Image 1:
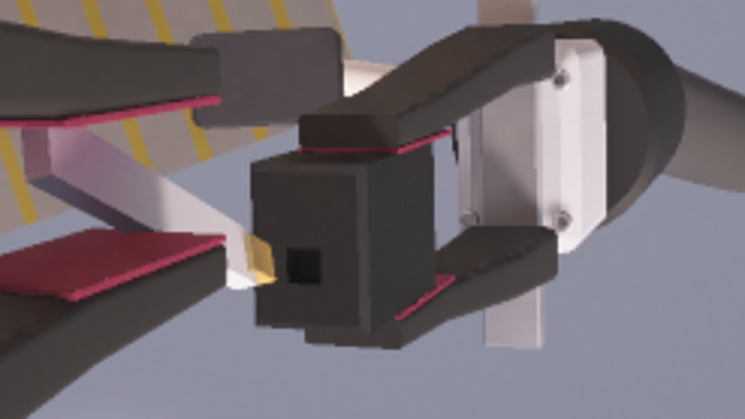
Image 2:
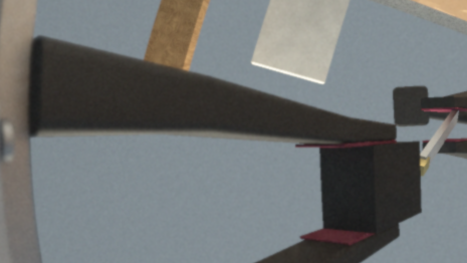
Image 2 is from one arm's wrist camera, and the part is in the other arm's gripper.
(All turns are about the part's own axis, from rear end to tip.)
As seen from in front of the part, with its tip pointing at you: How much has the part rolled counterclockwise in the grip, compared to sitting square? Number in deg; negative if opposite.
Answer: -16
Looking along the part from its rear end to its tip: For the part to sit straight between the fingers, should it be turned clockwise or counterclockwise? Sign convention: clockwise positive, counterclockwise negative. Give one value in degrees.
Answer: 16
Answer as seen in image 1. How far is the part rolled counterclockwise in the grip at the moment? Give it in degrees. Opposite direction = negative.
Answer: 16
